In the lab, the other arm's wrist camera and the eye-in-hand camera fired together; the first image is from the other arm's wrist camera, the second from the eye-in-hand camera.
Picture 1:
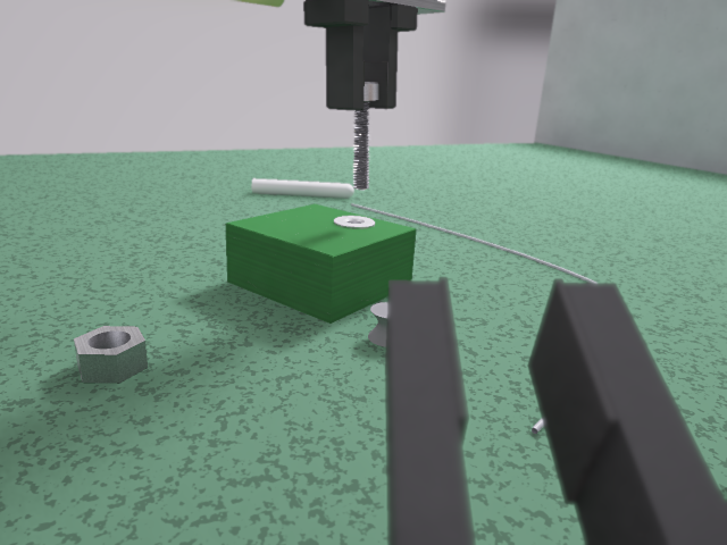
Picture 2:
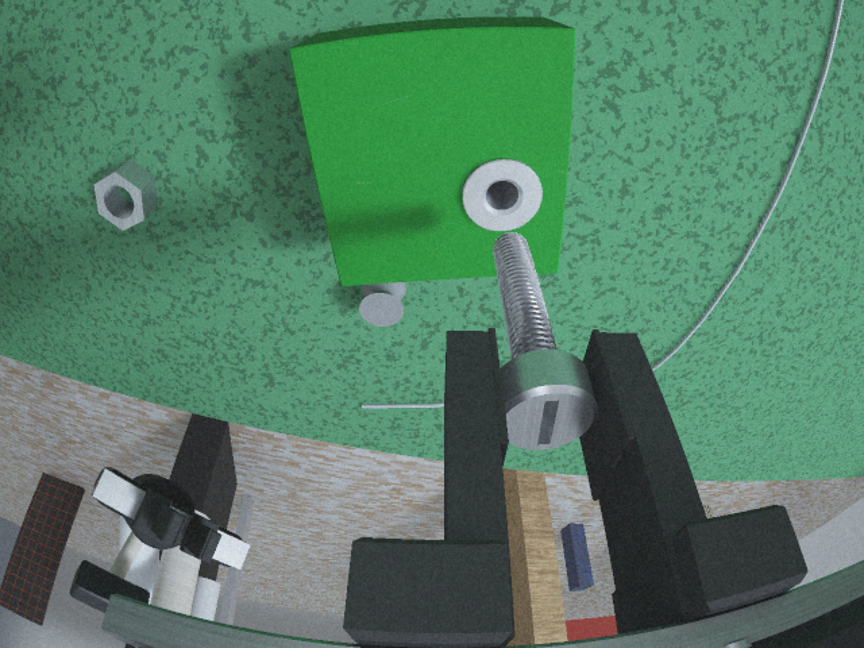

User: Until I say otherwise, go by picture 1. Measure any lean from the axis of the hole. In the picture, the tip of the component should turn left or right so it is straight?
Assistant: left
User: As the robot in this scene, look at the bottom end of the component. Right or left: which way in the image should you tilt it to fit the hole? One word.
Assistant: left
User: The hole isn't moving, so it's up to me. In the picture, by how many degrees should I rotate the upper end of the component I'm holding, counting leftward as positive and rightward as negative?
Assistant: -3°
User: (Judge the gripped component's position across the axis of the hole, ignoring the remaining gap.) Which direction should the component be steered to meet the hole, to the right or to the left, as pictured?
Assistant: It should be steered to the left.
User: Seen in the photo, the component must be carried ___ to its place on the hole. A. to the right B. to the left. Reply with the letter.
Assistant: B
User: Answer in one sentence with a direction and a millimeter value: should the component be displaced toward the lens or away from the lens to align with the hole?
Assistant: It should be displaced 3.4 mm away from the lens.
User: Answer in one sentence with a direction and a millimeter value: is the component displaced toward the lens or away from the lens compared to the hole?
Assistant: It is displaced 3.4 mm toward the lens.
